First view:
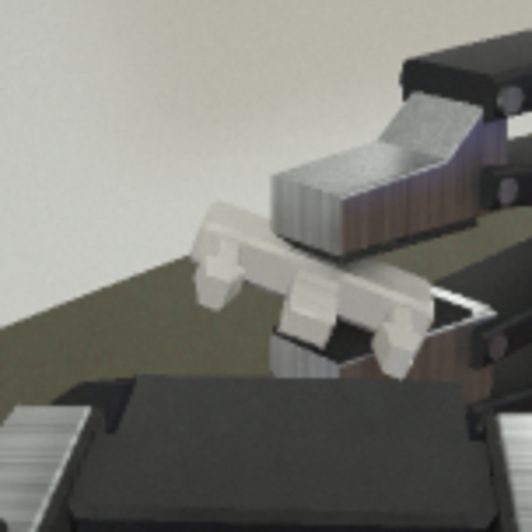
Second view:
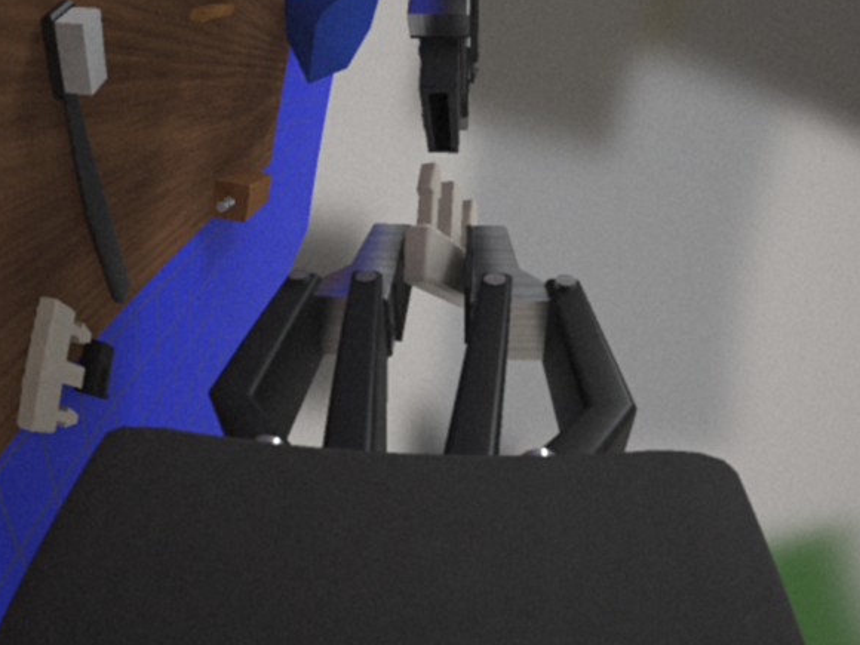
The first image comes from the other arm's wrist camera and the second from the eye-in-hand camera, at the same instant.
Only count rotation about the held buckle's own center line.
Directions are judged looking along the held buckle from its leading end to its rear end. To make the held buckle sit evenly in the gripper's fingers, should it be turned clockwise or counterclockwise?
counterclockwise

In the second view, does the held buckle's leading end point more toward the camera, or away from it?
away

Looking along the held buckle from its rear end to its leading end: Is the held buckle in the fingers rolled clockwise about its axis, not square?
no

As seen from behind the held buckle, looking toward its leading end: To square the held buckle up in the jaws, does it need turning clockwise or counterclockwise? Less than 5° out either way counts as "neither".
clockwise

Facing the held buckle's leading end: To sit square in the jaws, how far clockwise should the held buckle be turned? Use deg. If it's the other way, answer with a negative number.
-21
